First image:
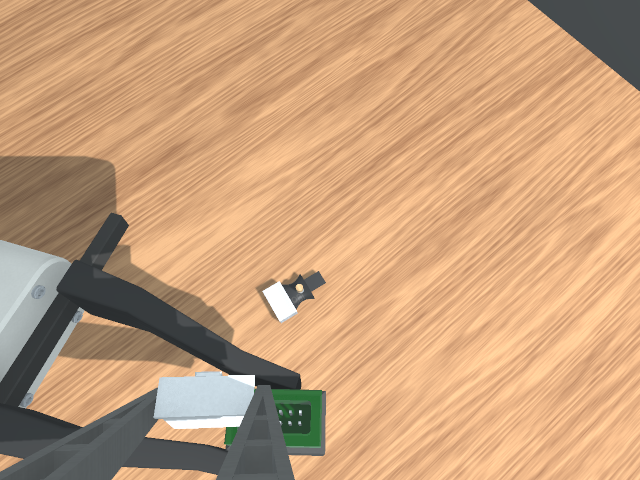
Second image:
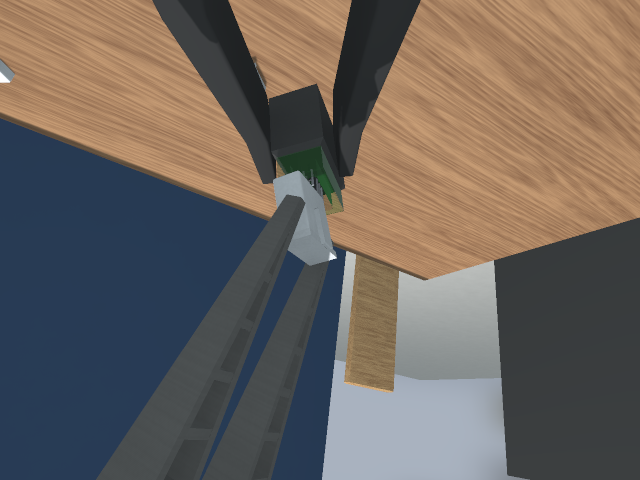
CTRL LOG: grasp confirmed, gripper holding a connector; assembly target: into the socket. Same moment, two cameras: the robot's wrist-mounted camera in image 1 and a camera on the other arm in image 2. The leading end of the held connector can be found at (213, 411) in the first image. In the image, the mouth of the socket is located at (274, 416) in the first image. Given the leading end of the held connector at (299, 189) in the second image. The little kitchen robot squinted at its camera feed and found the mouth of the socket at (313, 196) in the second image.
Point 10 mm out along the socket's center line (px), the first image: (271, 412)
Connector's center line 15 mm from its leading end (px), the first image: (208, 400)
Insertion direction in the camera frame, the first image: [-0.02, 0.49, 0.87]
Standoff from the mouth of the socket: 7.9 mm
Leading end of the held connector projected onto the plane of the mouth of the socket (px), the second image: (297, 169)
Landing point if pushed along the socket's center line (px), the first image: (219, 414)

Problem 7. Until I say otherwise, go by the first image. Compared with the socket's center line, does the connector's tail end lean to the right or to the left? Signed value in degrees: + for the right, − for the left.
+7

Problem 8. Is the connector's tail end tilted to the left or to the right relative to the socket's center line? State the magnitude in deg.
7 degrees right

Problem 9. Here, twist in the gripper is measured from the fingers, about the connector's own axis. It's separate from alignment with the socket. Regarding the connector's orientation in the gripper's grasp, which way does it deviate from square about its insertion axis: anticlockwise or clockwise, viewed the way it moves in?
Anticlockwise

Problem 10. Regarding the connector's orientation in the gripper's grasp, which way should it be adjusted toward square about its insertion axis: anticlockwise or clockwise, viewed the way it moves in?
Clockwise

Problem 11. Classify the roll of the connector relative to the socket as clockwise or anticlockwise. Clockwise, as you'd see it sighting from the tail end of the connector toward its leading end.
Anticlockwise

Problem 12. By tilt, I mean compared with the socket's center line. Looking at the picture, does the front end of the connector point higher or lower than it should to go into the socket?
lower

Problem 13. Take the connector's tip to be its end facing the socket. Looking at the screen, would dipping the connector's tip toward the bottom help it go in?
No
